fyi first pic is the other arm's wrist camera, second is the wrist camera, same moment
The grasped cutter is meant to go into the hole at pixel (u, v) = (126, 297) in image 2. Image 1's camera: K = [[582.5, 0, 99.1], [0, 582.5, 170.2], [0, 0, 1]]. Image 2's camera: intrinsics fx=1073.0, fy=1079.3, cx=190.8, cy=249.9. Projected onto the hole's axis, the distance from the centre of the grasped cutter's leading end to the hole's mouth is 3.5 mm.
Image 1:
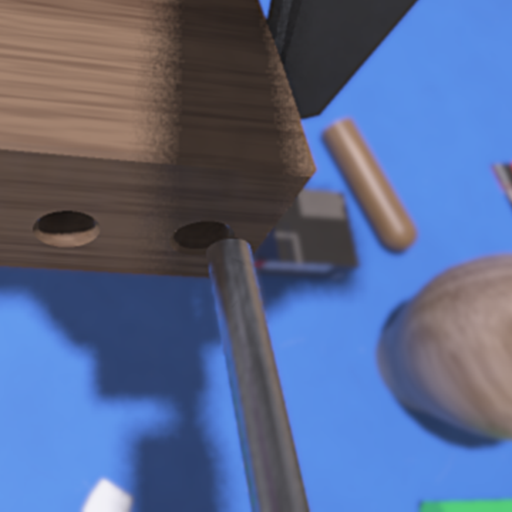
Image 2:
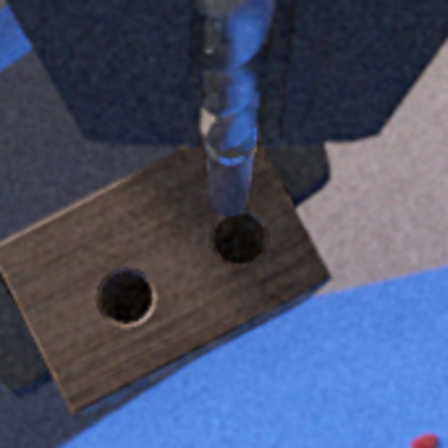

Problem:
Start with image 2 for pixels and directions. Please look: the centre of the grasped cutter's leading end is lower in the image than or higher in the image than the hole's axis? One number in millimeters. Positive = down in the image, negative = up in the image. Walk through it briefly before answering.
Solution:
Leading end at x=228, y=198, hole at x=126, y=297
Gap along the axis ≈ 3.5 mm
Pushed straight in, it lands at x=228, y=202
Its miss has a component of 94.0 px up in the image
Scale that way ≈ 8.41 px/mm
Offset = 94.0 / 8.41 = 11.2 mm
So: -11.2
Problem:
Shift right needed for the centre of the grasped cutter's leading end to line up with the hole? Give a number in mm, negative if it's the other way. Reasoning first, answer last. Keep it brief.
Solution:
Leading end at x=228, y=198, hole at x=126, y=297
Gap along the axis ≈ 3.5 mm
Pushed straight in, it lands at x=228, y=202
Its miss has a component of 102.2 px right
Scale that way ≈ 8.41 px/mm
Offset = 102.2 / 8.41 = 12.2 mm
So: -12.2
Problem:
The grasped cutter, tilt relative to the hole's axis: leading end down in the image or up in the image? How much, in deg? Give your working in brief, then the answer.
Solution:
Leading end at x=228, y=198
50 mm back along its center line: x=232, y=76
If it were straight, that would be at x=235, y=81
The difference has a component of 5.2 px up in the image
At about 14.05 px/mm, that's 5.2 / 14.05 = 0.4 mm
Its back end leans asin(0.4 / 50) = 0° that way
So: 0°
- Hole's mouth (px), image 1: x=66, y=229
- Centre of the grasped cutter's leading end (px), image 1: x=227, y=246
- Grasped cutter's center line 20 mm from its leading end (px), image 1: x=270, y=460
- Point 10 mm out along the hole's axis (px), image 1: x=66, y=317
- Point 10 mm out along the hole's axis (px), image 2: x=118, y=290
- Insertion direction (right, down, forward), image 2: [0.03, 0.11, 0.99]
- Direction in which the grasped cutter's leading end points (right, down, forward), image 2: [0.03, 0.12, 0.99]
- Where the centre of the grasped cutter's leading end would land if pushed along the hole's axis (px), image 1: x=221, y=218
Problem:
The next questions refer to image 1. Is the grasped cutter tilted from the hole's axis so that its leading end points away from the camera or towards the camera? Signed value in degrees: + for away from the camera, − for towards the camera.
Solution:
0
